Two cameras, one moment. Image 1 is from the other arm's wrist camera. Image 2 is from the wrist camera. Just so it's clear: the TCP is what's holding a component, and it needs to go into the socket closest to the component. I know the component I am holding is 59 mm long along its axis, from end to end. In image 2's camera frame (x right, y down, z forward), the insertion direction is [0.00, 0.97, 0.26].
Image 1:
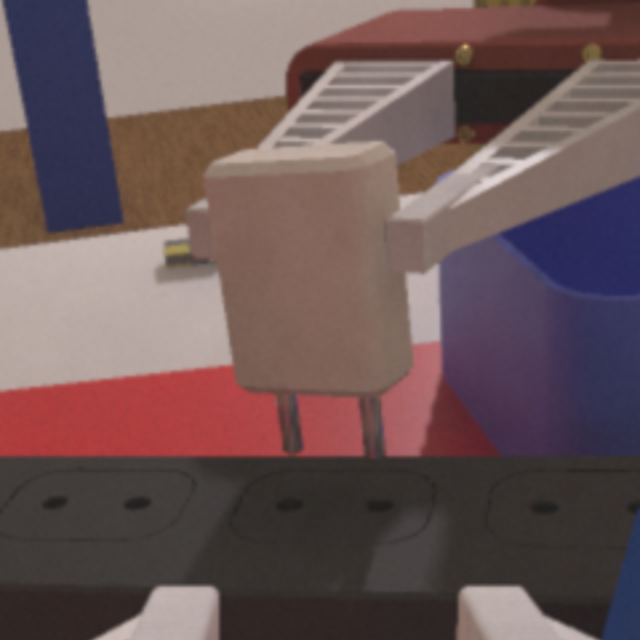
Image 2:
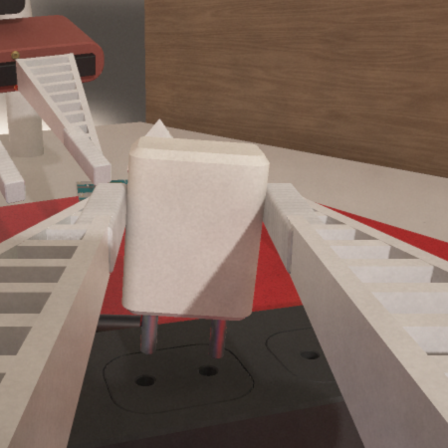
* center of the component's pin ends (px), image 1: (334, 454)
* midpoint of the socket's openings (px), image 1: (333, 504)
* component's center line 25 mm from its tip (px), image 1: (319, 335)
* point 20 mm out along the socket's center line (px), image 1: (326, 415)
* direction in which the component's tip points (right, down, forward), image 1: [0.13, 0.87, 0.47]
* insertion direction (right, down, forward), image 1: [0.09, 0.83, 0.54]
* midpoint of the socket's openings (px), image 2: (177, 375)
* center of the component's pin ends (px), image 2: (182, 353)
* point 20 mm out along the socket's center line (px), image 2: (177, 311)
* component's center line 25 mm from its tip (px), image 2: (188, 271)
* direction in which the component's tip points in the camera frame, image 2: [-0.07, 0.95, 0.31]
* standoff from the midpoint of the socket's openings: 9 mm
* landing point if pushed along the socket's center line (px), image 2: (181, 383)
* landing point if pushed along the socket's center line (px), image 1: (337, 494)
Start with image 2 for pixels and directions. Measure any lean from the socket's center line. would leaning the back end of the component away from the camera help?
yes
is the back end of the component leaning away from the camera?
no
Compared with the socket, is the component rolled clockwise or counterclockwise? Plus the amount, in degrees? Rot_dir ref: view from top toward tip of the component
17° clockwise
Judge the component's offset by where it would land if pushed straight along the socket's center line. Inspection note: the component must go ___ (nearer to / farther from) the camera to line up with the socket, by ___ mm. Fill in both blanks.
Farther from, 4 mm
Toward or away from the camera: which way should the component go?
Away from the camera
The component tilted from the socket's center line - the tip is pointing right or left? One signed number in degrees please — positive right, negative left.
-4
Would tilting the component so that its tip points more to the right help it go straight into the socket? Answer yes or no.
yes
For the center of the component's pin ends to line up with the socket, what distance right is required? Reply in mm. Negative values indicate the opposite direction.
-1
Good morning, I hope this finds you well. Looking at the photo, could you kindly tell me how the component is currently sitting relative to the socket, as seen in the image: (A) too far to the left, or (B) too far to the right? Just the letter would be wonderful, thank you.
B
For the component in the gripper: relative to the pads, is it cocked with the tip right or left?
left
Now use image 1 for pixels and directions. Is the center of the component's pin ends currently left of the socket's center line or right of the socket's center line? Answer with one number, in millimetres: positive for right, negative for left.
1
